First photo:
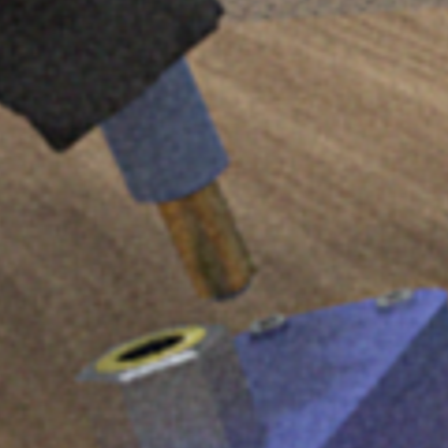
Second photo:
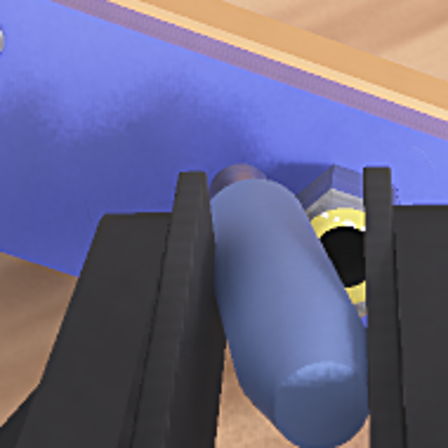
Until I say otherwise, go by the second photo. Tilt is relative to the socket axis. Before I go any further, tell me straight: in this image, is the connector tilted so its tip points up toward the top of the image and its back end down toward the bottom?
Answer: Yes

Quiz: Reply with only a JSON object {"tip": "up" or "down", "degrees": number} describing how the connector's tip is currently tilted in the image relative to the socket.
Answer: {"tip": "up", "degrees": 4}

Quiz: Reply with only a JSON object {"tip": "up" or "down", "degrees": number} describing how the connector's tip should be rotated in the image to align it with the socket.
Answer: {"tip": "down", "degrees": 4}

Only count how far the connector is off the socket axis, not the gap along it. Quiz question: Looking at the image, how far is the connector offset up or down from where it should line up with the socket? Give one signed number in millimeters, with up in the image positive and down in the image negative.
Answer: +6.5 mm

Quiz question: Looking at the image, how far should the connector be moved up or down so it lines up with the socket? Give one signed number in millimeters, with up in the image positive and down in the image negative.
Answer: -6.5 mm

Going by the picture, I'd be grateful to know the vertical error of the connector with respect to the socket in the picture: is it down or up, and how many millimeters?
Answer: Up, 6.5 mm

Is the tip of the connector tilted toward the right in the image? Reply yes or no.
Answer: no

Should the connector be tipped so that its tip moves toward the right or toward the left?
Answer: Its tip should move toward the right.

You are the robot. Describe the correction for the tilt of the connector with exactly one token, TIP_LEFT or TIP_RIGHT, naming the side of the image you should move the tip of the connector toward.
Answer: TIP_RIGHT

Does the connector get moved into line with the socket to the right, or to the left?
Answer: right
